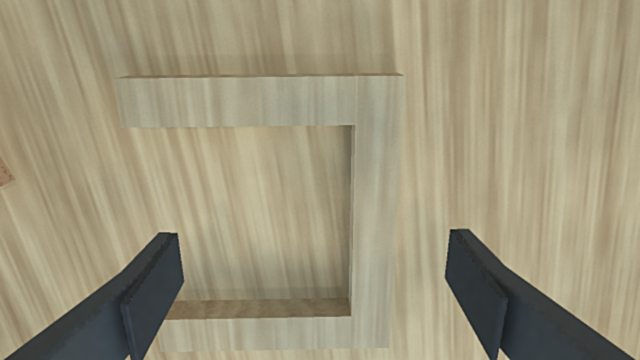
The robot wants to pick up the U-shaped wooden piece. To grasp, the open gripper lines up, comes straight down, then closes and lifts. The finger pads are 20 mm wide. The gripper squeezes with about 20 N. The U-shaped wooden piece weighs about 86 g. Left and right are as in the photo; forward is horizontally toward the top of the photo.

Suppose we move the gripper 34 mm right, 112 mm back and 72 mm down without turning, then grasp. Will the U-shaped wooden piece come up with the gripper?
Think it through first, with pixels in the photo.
Open fingertips: (295, 356) and (445, 354)
Their height above the table: 7 mm
Way in: clear.
Between the pads: nothing. They close 5 mm to the side of it.
Answer: No

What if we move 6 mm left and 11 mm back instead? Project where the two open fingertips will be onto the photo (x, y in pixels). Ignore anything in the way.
(168, 283) and (427, 279)

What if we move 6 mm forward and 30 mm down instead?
(202, 206) and (425, 204)

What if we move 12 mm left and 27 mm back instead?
(156, 321) and (406, 317)

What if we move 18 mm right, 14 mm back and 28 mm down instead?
(248, 250) and (464, 247)
